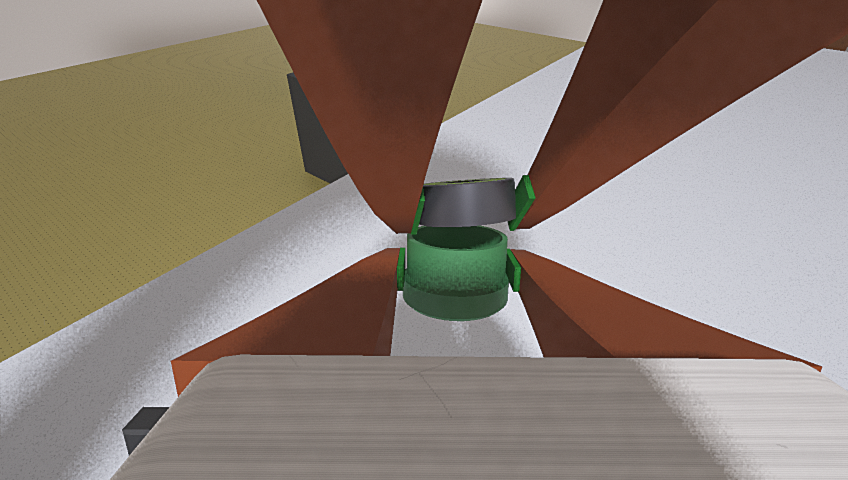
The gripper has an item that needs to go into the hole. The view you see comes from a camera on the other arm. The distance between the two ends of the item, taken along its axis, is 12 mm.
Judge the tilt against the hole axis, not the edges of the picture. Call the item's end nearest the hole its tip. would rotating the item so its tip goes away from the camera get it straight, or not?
yes

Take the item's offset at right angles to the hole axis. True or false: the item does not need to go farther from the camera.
False

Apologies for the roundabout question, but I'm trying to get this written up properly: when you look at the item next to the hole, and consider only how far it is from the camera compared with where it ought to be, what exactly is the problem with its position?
It's too close to the camera

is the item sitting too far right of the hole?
yes

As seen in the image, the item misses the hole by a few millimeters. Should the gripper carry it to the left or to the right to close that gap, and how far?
To the left, 2.9 mm

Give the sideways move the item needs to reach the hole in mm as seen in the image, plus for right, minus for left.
-2.9 mm

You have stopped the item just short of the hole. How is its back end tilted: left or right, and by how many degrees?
Left, 6°

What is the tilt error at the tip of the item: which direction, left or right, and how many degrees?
Right, 6°
